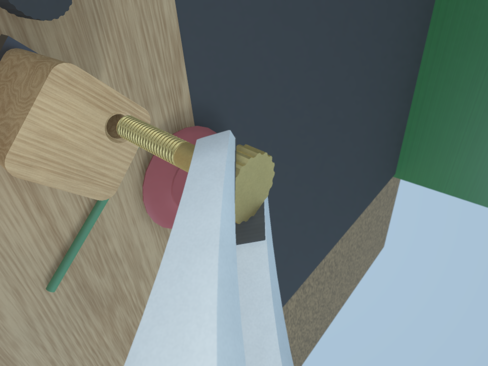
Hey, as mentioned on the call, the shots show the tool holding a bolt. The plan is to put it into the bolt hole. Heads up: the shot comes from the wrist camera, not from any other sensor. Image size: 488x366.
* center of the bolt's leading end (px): (126, 126)
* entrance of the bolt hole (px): (120, 127)
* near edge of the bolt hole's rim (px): (109, 122)
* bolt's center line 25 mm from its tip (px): (159, 142)
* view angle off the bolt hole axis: 33 degrees
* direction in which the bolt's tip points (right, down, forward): [-0.78, -0.38, 0.50]
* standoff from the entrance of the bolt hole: 1.09 cm
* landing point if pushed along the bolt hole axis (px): (114, 121)
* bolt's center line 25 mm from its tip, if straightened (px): (157, 140)

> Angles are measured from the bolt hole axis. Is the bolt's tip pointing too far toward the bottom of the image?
No

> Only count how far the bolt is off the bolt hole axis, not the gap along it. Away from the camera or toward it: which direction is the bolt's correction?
Away from the camera.

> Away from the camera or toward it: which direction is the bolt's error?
Toward the camera.

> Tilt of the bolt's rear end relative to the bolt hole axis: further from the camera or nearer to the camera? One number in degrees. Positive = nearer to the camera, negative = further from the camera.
-4
